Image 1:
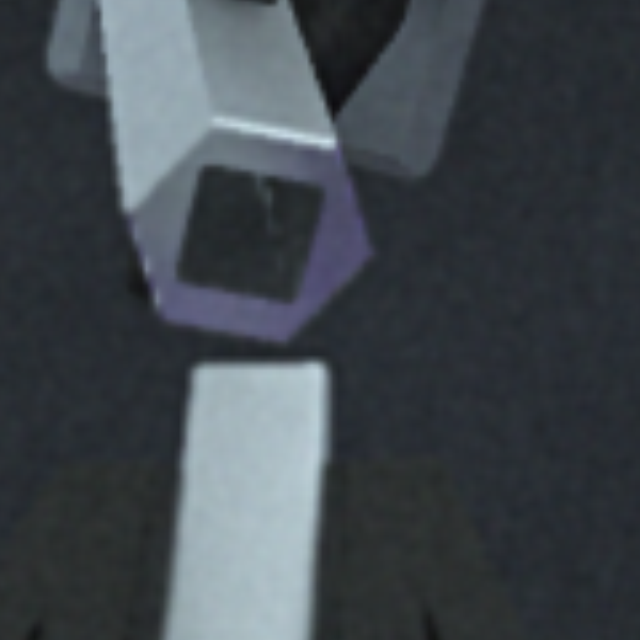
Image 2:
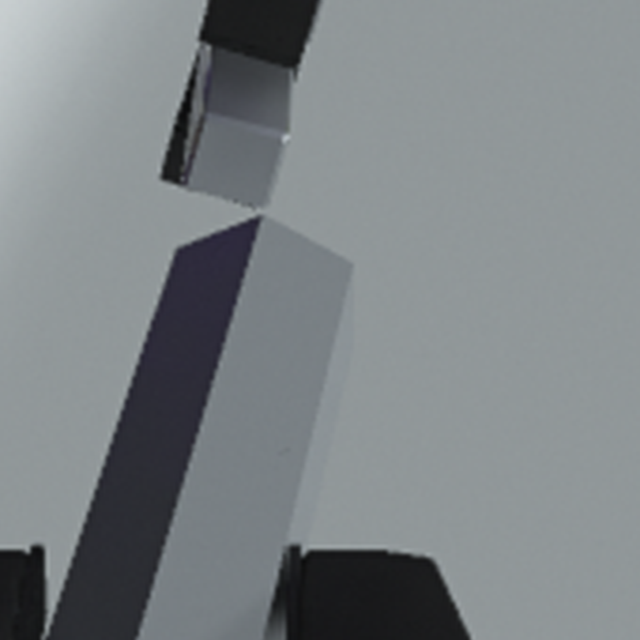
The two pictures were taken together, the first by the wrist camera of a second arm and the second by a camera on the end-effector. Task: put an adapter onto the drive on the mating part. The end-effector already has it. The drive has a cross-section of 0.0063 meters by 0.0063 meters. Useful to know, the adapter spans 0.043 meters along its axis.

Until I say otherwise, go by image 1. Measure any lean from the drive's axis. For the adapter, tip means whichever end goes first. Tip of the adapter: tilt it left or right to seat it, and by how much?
Left by 7°

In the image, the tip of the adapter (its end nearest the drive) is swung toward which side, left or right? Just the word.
right

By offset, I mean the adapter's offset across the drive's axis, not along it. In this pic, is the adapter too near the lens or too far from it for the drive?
Too near

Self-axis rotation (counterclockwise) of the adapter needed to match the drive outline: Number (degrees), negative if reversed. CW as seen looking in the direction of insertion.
-15

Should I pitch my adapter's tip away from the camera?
Yes.
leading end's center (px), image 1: (249, 234)
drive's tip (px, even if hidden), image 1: (262, 418)
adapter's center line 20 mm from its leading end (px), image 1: (222, 116)
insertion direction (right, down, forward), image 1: [0.01, 0.38, -0.92]
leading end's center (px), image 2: (266, 293)
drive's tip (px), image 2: (234, 164)
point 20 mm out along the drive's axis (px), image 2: (217, 322)
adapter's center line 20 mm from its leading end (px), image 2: (208, 501)
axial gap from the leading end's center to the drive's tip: 13.6 mm
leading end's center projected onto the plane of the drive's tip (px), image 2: (275, 188)
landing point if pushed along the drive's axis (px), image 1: (237, 360)

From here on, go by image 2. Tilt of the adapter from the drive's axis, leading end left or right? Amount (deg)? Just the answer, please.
7° right

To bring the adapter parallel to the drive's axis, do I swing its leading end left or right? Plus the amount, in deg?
7° left
